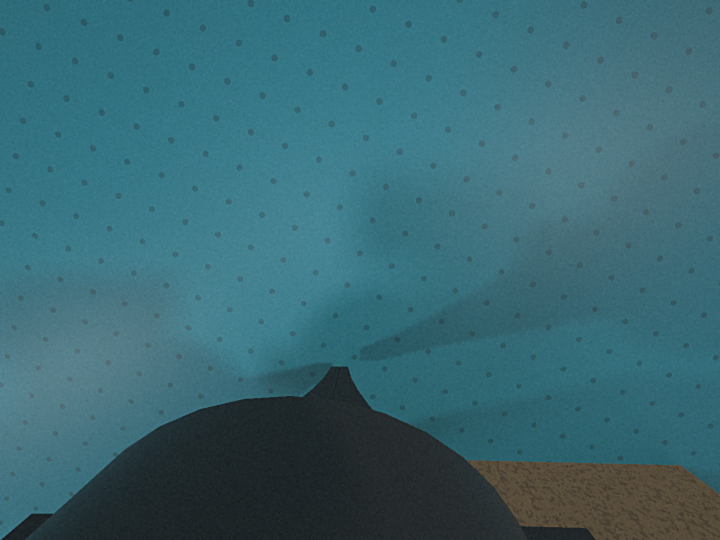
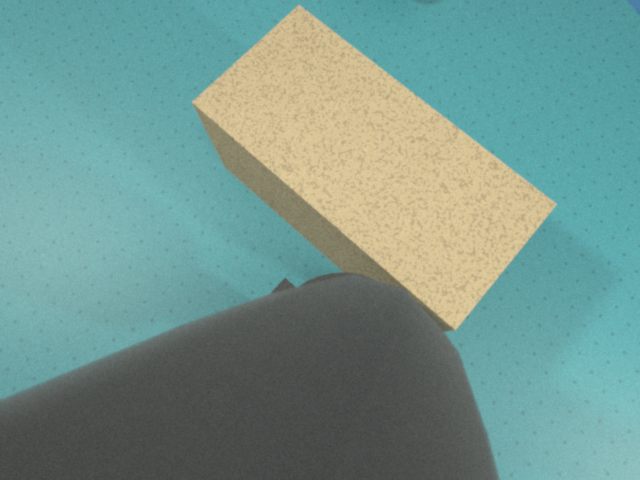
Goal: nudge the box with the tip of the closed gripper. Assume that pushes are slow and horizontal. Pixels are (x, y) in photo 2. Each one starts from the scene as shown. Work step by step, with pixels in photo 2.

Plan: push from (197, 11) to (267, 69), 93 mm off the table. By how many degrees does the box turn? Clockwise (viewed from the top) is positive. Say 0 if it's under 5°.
Center of mass: (361, 182)
Looking along the push, its line passes 2 mm left of the center of mass.
That leaves almost no lever to turn it.
Answer: 0

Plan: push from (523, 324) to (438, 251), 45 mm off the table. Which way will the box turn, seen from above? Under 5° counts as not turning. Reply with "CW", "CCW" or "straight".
Center of mass: (361, 182)
The line of the push goes through the center of mass.
That leaves almost no lever to turn it.
Answer: straight
